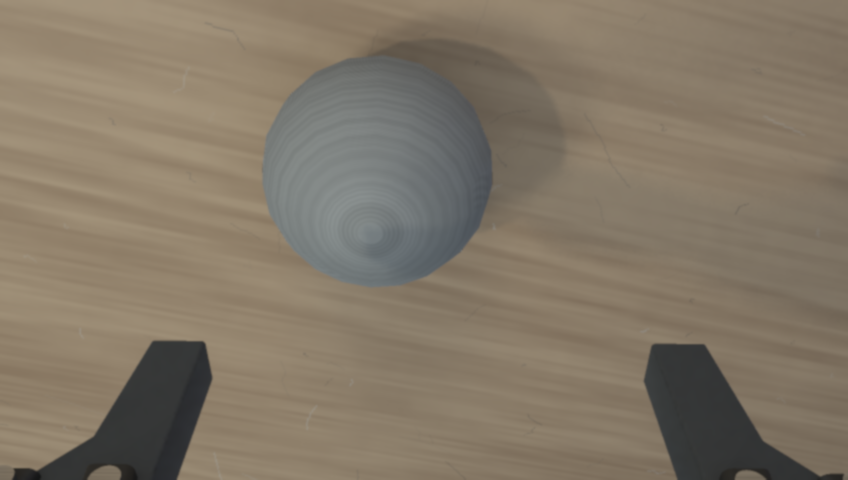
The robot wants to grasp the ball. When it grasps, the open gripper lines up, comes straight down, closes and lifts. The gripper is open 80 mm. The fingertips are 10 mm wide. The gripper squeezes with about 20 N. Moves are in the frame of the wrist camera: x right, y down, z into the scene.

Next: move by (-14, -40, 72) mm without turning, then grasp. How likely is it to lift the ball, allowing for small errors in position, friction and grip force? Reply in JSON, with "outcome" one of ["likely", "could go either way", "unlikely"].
{"outcome": "likely"}

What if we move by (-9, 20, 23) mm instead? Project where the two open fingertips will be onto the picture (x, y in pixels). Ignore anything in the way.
(200, 436) and (574, 438)

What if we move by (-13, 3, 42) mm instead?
(204, 344) and (539, 346)

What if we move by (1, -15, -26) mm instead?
(162, 288) and (704, 291)

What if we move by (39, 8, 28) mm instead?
(424, 375) and (788, 378)

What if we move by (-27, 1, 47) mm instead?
(154, 333) and (480, 335)

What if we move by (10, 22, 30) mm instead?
(294, 435) and (652, 438)
